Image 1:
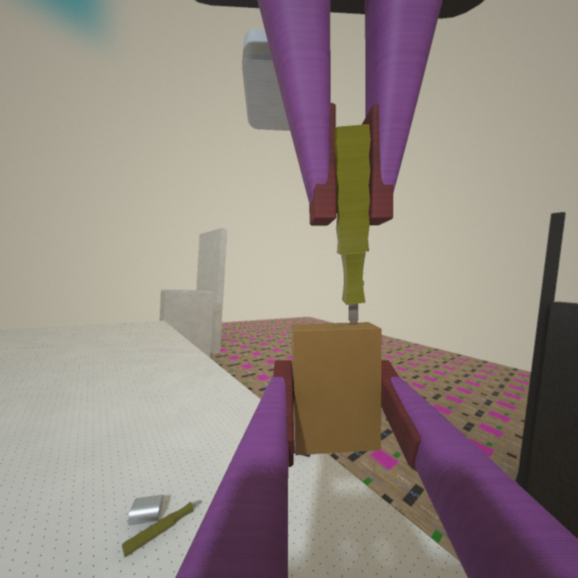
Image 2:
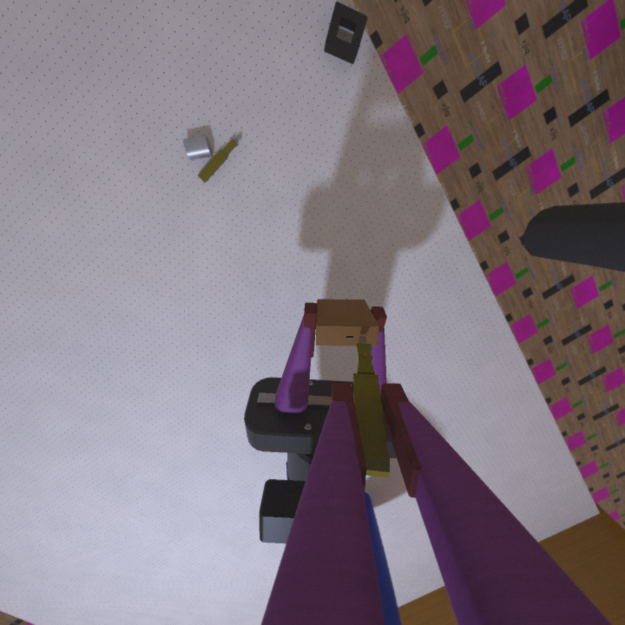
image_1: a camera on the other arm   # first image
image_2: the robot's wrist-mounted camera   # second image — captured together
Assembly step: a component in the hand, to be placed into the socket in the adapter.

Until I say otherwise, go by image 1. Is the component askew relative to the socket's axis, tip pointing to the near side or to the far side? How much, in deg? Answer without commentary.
far side, 14°
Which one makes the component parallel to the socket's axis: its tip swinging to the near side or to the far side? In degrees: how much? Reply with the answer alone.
near side, 14°
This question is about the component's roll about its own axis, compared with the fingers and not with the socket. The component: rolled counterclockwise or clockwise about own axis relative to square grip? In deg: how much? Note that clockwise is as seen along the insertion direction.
Hard to tell from this view: probably between 10° clockwise and 26° counterclockwise. A closer look or another angle would help.
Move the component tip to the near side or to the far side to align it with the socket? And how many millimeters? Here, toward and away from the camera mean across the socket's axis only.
near side, 2 mm
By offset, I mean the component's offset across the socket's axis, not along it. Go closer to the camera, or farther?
Closer.
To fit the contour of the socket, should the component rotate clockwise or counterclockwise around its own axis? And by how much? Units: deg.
Unclear from this view: probably between 22° clockwise and 14° counterclockwise. A closer look or another angle would help.
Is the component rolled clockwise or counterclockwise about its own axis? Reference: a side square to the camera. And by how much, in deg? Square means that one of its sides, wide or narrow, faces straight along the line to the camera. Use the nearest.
Unclear from this view: probably between 5° clockwise and 43° counterclockwise. A closer look or another angle would help.
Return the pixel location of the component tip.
(353, 322)
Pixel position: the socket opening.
(337, 326)
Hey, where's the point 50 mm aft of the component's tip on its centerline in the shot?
(352, 184)
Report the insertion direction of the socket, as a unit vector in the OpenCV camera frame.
[0.02, 1.00, 0.06]
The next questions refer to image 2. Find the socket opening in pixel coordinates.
(349, 336)
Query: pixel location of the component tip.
(362, 336)
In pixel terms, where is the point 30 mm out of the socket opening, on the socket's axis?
(357, 367)
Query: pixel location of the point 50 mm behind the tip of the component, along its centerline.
(368, 424)
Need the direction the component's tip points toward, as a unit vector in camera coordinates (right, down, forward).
[0.12, -0.55, 0.83]
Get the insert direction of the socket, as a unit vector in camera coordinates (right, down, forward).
[0.03, -0.34, 0.94]
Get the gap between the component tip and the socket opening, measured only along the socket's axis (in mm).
1 mm
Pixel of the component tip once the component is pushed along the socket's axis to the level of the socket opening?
(362, 335)
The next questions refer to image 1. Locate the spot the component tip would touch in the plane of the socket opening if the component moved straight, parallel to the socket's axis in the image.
(353, 325)
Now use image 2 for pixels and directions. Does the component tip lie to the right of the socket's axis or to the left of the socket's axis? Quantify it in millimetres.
right, 6 mm
